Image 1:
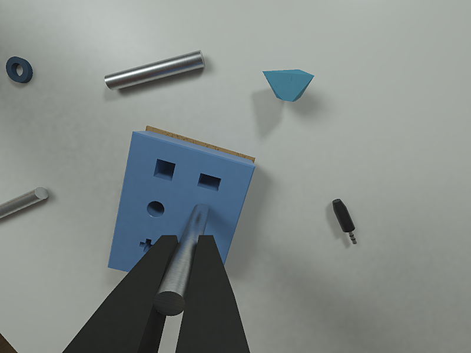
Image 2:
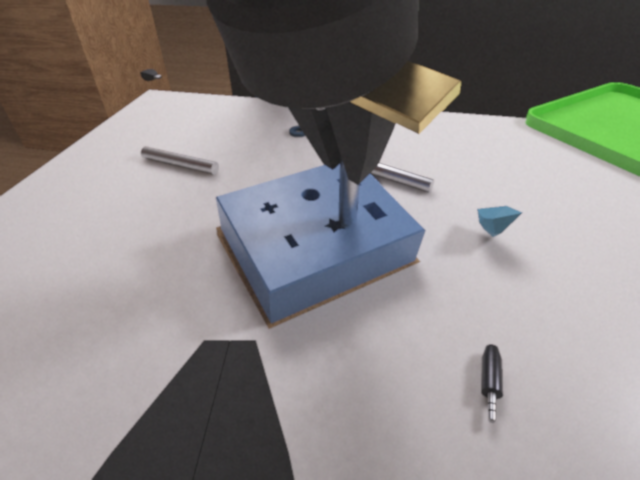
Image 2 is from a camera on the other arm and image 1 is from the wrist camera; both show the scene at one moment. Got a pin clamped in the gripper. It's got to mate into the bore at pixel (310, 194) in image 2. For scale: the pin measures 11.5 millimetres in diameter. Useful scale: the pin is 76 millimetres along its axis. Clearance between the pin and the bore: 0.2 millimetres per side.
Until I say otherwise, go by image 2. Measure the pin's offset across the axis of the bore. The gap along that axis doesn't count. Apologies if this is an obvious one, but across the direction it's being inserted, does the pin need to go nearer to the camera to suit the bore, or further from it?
further
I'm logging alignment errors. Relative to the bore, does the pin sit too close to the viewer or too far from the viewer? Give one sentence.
It sits too close to the viewer.
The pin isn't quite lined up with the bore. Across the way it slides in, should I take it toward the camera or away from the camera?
away
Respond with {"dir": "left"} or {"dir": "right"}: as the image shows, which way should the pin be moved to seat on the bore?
{"dir": "left"}
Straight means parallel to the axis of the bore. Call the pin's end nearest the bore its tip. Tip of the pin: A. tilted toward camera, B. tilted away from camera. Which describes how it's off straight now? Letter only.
B
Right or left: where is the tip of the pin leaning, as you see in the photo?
right
